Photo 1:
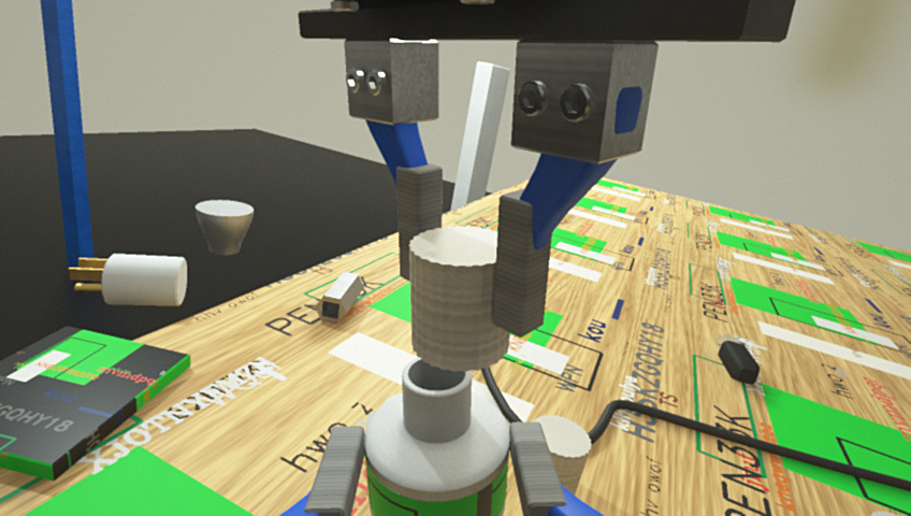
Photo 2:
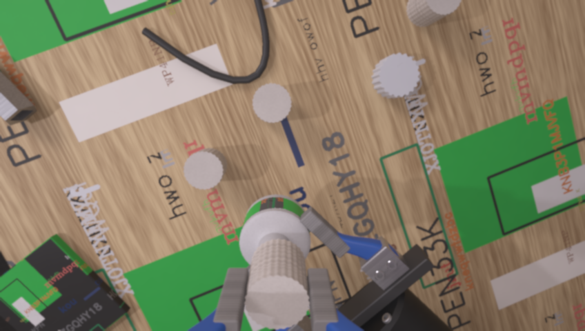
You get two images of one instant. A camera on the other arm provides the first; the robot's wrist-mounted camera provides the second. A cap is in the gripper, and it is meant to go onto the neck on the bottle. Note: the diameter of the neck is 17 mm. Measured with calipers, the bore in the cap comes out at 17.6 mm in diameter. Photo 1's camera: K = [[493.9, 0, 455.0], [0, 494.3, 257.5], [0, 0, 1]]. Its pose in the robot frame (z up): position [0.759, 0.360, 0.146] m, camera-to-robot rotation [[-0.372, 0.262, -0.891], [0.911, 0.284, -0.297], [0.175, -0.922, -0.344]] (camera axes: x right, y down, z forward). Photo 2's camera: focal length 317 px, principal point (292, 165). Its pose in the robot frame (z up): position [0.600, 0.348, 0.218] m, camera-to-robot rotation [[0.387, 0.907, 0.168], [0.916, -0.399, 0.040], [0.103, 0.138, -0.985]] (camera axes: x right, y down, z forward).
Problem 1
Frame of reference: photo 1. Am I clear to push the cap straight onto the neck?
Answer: Not yet. Move the cap 5.6 mm left and 2.1 mm toward the camera. Then slide it straight on.
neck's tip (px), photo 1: (436, 372)
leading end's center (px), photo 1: (460, 342)
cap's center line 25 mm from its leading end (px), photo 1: (462, 244)
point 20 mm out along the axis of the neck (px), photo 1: (436, 298)
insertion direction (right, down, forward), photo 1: [-0.01, 0.92, 0.39]
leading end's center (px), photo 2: (278, 262)
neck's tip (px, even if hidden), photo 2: (273, 264)
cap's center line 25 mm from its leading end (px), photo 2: (277, 302)
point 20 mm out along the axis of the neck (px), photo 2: (271, 293)
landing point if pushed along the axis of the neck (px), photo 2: (278, 253)
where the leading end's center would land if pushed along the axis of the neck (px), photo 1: (460, 367)
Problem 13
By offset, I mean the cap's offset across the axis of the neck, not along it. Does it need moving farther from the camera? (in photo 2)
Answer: Yes.
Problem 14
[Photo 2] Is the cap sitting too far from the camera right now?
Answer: No
